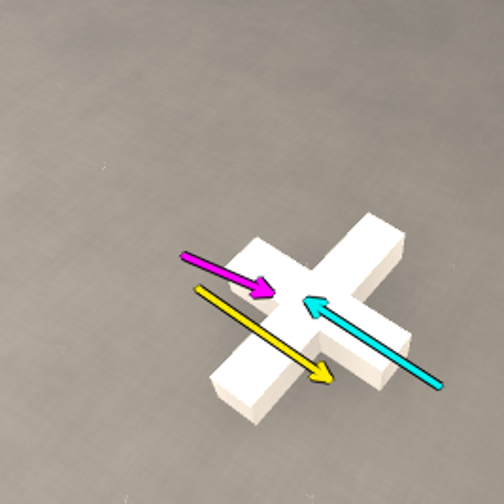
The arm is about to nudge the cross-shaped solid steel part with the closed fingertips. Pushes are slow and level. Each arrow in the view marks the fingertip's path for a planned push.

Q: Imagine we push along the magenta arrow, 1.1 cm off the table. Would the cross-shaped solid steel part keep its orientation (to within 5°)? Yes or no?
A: Yes
